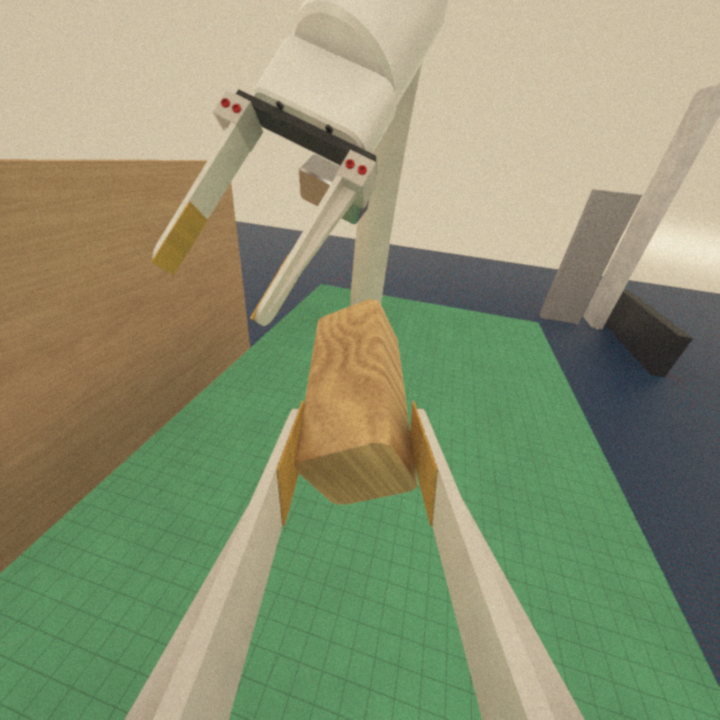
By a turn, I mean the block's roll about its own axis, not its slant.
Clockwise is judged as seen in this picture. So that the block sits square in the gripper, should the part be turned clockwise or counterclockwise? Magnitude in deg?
24° clockwise

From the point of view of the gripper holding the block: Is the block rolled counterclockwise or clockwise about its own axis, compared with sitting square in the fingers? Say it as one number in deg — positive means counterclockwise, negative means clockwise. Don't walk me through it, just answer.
24
